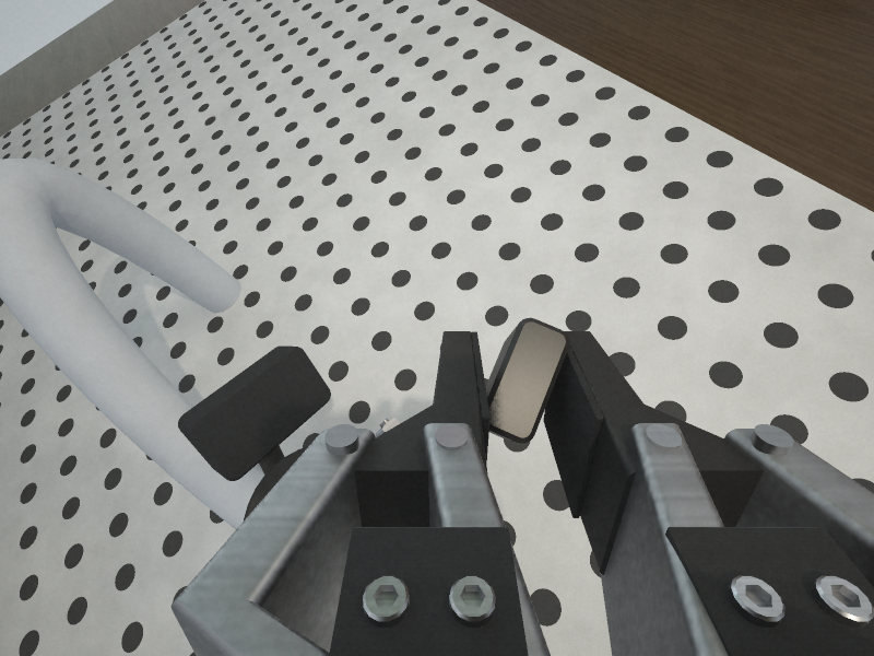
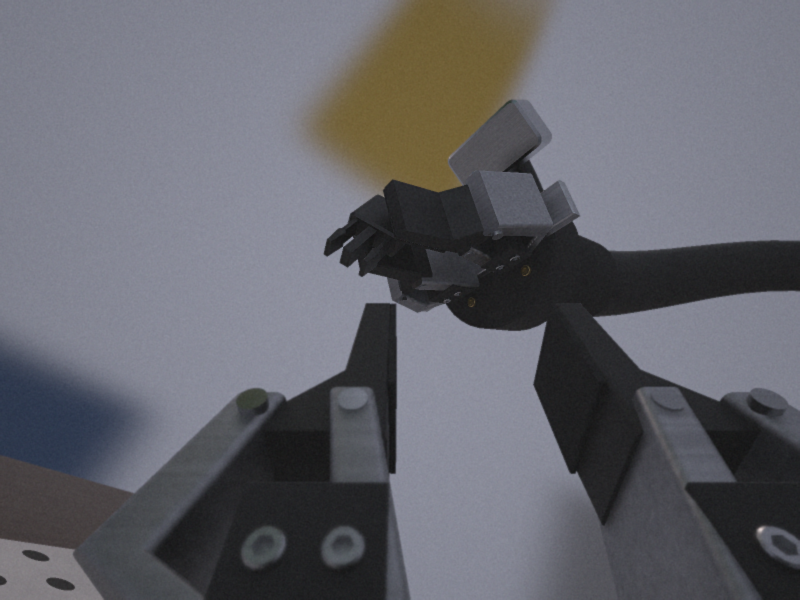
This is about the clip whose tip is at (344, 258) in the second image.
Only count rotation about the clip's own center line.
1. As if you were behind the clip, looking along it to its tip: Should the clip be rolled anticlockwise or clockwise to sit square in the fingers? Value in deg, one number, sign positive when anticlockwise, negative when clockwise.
+24
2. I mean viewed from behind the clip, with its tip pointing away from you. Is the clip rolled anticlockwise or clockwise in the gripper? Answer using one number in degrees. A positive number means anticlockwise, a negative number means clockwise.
-24
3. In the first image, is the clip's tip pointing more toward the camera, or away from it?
Away
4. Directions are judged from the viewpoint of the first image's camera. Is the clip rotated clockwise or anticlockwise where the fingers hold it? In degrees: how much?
Clockwise, 24°
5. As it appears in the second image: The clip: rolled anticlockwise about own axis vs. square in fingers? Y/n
Yes
